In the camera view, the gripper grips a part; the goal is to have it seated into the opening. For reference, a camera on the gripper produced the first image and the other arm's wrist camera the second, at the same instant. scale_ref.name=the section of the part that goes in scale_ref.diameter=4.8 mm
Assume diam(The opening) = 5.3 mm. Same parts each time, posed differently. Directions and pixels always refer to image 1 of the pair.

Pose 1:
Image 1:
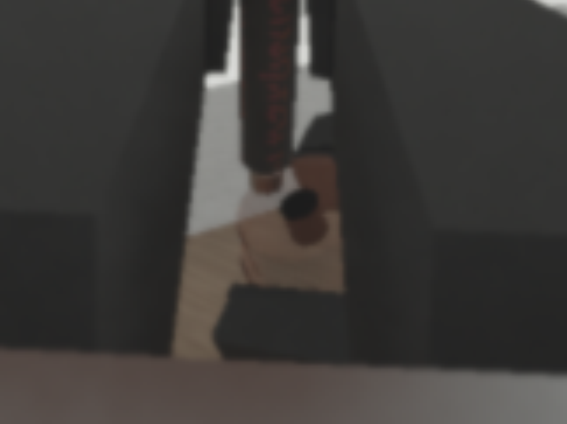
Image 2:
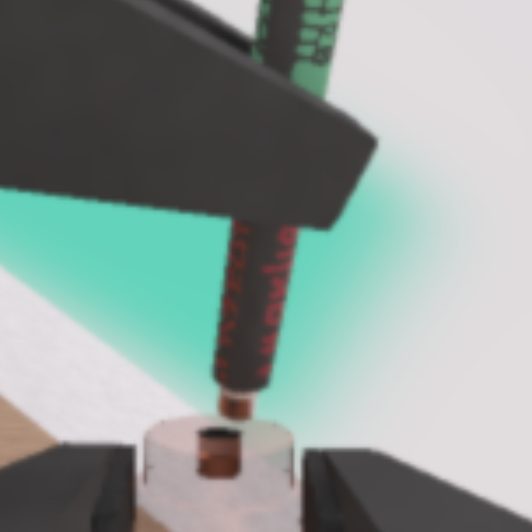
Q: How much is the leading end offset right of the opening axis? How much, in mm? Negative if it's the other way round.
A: -3.0

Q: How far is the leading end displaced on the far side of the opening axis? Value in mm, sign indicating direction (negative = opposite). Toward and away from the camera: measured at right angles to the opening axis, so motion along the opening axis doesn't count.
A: 4.8

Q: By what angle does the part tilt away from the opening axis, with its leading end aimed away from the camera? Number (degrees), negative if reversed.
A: 6

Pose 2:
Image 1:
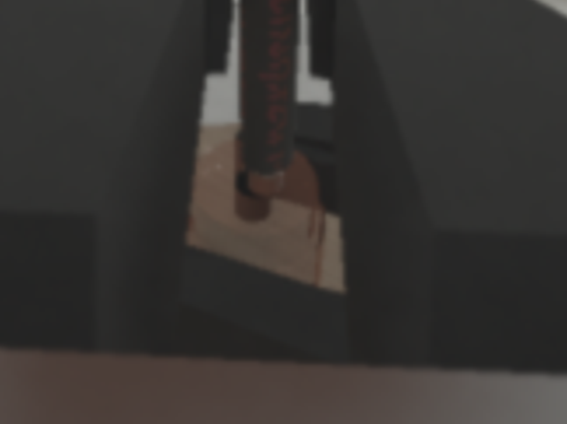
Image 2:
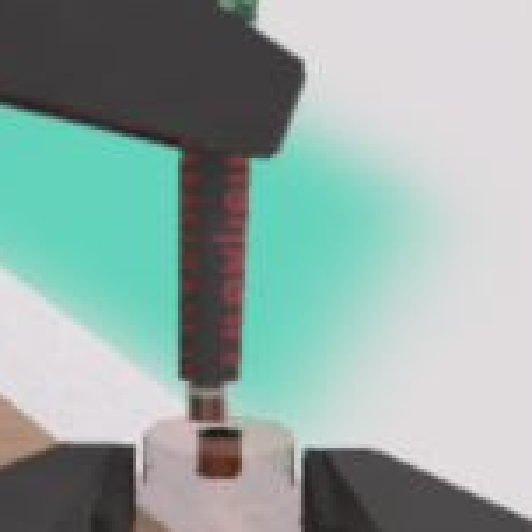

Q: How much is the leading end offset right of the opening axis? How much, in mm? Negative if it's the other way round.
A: 1.6

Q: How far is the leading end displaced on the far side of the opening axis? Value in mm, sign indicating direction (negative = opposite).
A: -2.1

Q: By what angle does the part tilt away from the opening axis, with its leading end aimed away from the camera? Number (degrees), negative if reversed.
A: -1
